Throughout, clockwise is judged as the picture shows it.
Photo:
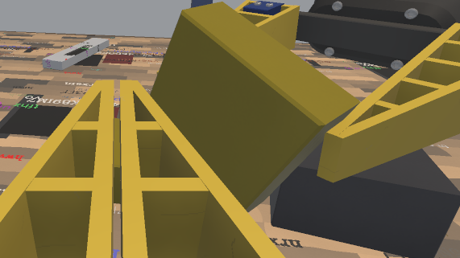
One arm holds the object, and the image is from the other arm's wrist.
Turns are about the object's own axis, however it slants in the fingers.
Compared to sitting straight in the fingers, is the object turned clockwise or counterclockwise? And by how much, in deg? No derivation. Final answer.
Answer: clockwise, 24.4°
